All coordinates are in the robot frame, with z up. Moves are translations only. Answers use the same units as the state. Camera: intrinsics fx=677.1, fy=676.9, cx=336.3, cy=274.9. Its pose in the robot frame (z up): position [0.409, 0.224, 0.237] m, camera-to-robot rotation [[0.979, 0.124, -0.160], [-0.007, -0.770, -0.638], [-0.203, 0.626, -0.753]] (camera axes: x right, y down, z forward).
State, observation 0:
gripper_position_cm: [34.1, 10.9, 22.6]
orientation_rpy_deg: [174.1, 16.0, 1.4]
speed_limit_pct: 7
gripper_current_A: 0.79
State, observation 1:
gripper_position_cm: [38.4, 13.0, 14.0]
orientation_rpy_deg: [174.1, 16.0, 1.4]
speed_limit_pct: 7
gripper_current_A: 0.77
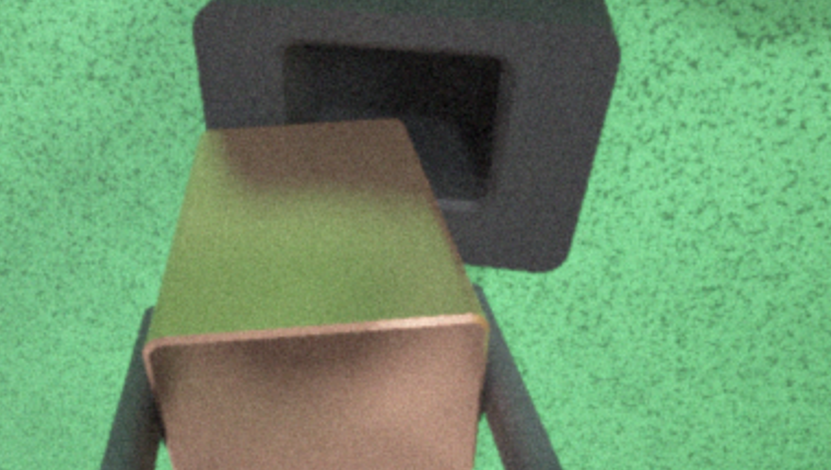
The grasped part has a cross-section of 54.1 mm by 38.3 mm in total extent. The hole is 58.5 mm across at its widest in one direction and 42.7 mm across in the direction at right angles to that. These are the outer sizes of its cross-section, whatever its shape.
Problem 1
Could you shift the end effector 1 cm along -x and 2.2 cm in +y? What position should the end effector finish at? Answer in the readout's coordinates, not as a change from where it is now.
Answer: [37.4, 15.2, 14.0]

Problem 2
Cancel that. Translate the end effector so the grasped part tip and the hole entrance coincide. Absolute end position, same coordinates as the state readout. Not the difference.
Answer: [40.4, 14.4, 12.8]

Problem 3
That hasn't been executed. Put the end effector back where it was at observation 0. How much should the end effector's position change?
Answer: [-4.3, -2.1, 8.6]
